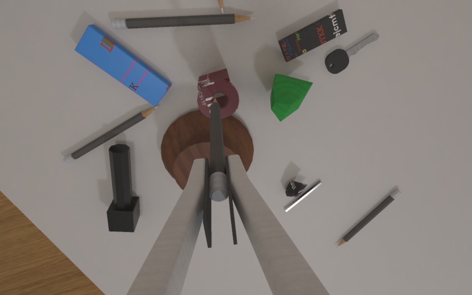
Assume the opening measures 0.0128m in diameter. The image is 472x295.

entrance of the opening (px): [219, 100]
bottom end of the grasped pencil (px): [214, 99]
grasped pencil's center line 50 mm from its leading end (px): [216, 124]
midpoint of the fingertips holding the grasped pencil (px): [217, 168]
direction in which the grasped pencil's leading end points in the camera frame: [-0.09, -0.48, 0.87]
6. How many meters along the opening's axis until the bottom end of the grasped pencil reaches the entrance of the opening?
Unclear from this far: probably 0.0000 to 0.0120 m. A closer look would help.
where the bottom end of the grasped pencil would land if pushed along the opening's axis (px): [214, 98]
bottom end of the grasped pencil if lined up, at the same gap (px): [219, 101]
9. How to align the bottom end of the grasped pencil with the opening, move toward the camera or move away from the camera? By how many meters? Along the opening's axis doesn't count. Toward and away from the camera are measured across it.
away, 0.0022 m
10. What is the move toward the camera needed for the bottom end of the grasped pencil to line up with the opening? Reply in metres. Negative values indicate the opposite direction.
-0.0022
